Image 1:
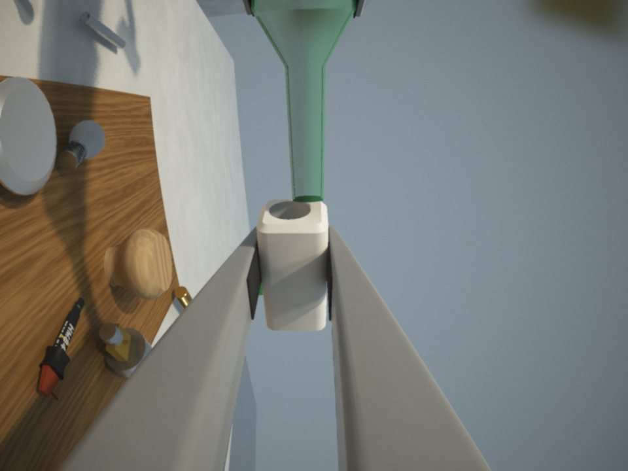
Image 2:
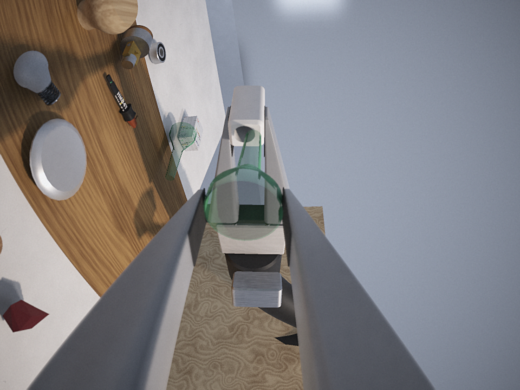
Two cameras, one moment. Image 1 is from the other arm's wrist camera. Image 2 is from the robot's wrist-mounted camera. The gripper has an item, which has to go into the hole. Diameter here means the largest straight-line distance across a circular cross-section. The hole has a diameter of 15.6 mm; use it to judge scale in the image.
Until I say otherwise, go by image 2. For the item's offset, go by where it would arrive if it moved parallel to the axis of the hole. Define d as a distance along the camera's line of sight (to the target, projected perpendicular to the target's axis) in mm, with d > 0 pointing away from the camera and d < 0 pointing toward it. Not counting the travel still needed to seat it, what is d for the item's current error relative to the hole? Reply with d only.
-1.4
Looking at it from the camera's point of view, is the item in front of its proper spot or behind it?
front
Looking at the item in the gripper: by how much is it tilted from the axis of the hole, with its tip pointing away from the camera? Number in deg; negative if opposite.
+15
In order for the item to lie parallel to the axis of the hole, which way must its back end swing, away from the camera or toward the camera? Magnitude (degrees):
Away, 15°
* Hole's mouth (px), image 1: (289, 209)
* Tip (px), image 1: (308, 199)
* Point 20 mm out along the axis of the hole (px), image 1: (288, 158)
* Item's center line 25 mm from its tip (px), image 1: (306, 131)
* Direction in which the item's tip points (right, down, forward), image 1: [0.02, 0.96, 0.26]
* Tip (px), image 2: (253, 137)
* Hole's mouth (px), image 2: (244, 134)
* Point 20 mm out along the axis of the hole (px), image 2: (242, 153)
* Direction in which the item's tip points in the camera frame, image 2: [0.04, -0.60, 0.80]
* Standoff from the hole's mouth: 3.7 mm
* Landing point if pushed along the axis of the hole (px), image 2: (253, 133)
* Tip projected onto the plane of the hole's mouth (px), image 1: (308, 208)
